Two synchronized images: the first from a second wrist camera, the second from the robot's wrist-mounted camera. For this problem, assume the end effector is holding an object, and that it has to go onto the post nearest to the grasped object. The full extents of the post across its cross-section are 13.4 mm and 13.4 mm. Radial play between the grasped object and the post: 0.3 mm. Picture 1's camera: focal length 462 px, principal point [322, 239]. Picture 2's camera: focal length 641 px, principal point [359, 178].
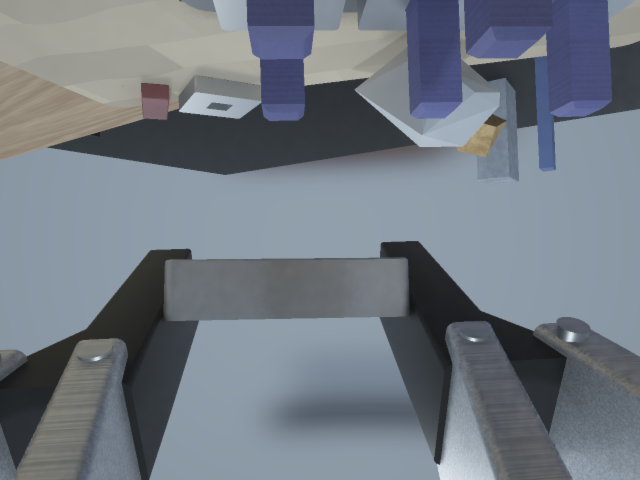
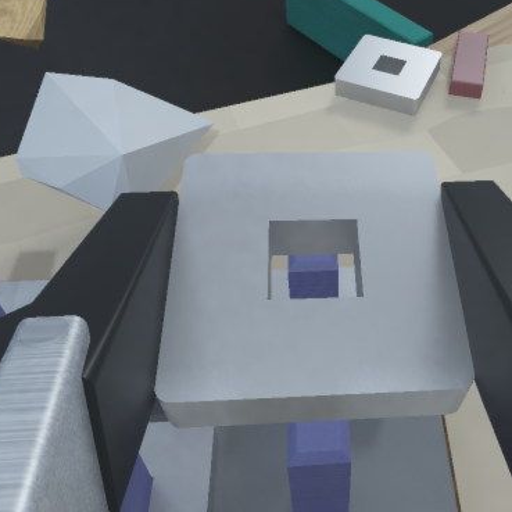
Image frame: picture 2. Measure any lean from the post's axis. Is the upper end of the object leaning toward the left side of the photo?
No

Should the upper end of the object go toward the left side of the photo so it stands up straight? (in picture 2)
Yes

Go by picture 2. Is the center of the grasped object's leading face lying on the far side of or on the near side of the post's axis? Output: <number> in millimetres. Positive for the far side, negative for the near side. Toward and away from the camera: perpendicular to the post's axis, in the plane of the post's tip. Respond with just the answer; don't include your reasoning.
3

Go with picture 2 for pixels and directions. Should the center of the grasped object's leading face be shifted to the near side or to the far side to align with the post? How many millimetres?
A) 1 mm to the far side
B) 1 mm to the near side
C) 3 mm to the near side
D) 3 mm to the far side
C

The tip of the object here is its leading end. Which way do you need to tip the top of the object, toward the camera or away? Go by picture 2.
away
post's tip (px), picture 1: [281, 50]
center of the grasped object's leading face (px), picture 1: [288, 266]
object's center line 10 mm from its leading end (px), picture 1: [288, 312]
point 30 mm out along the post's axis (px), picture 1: [286, 189]
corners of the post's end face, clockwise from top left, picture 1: [258, 40], [304, 40], [303, 59], [261, 59]
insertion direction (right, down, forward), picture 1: [-0.03, -1.00, 0.02]
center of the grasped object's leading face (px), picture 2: [313, 290]
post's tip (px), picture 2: [318, 429]
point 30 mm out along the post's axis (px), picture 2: [315, 357]
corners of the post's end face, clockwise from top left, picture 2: [296, 409], [339, 406], [341, 449], [296, 452]
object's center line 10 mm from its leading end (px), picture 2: [314, 258]
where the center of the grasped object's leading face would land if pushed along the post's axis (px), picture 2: [318, 415]
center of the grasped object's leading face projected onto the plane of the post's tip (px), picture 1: [281, 56]
